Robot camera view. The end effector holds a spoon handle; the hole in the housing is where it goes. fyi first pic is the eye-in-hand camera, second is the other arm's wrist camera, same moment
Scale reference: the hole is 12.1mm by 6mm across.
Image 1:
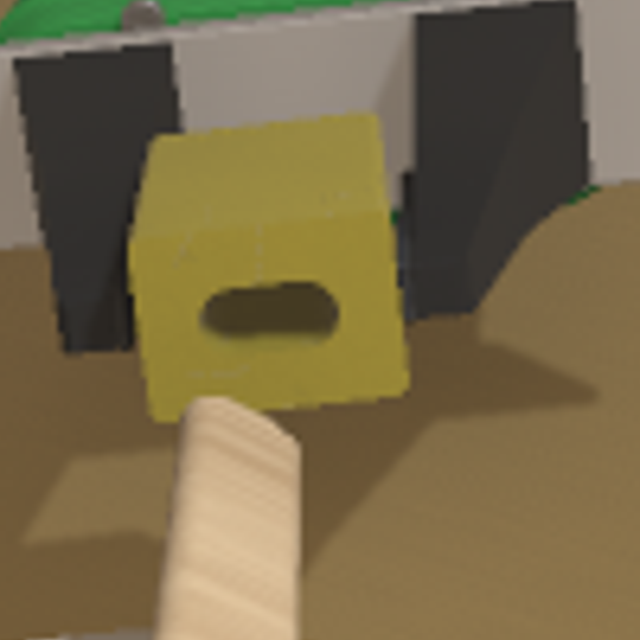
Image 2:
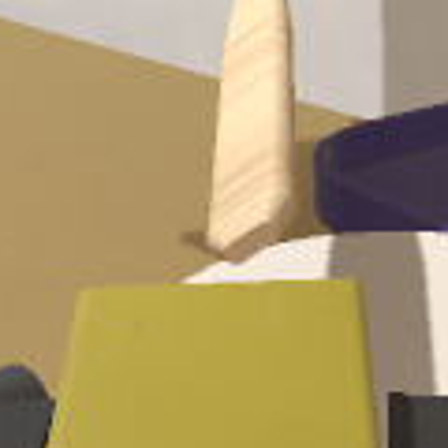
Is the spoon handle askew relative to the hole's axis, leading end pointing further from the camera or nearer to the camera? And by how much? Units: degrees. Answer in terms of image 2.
nearer, 1°

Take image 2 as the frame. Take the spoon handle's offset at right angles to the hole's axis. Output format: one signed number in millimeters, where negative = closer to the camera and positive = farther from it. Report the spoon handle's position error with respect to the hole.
1

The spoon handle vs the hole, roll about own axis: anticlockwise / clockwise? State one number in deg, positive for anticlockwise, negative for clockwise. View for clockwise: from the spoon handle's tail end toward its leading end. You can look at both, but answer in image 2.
-35
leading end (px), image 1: (242, 421)
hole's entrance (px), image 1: (269, 318)
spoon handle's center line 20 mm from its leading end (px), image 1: (235, 515)
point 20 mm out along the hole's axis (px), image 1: (266, 390)
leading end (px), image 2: (251, 243)
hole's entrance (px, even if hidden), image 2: (225, 372)
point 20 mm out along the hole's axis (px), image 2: (229, 257)
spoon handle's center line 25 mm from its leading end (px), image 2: (254, 140)
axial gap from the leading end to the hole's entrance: 24 mm
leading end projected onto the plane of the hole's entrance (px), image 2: (249, 380)
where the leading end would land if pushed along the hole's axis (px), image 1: (248, 330)

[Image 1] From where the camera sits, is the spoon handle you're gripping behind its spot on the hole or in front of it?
Behind

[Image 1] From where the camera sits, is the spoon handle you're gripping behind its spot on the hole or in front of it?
Behind
